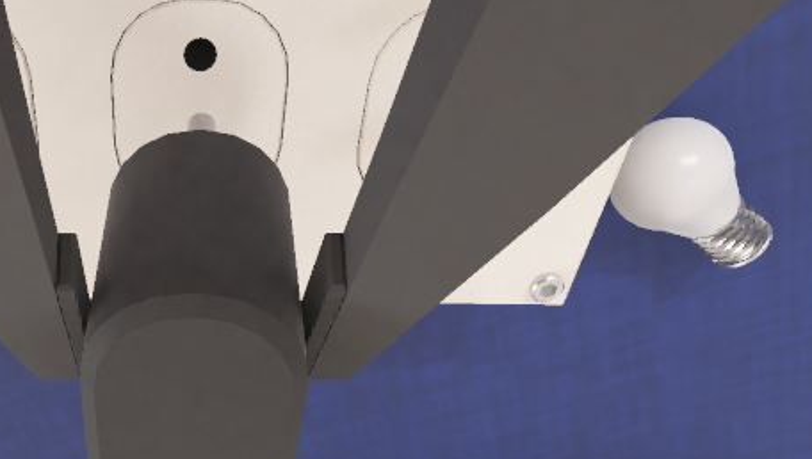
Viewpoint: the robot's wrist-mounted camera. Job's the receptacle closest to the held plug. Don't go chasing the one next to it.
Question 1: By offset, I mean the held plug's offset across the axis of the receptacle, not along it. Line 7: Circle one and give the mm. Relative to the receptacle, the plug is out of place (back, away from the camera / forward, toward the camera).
Back, away from the camera, 5 mm
